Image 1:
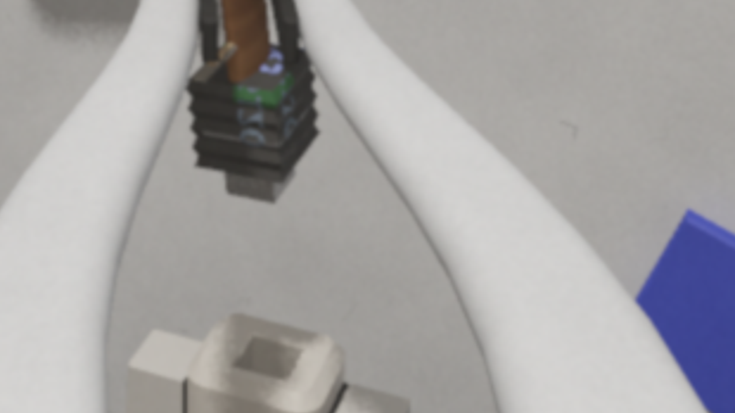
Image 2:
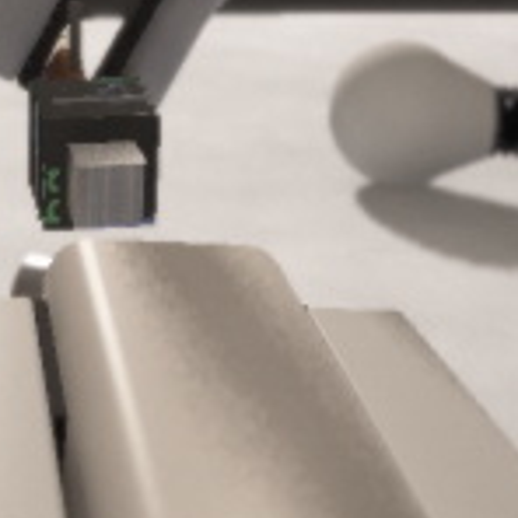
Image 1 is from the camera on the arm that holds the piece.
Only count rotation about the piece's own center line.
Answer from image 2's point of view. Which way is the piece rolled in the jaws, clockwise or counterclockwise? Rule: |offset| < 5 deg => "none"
Counterclockwise
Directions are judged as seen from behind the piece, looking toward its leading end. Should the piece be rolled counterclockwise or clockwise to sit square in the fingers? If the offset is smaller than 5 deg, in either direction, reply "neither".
Counterclockwise
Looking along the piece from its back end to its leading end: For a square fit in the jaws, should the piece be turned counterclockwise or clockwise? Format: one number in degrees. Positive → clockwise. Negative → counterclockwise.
-28
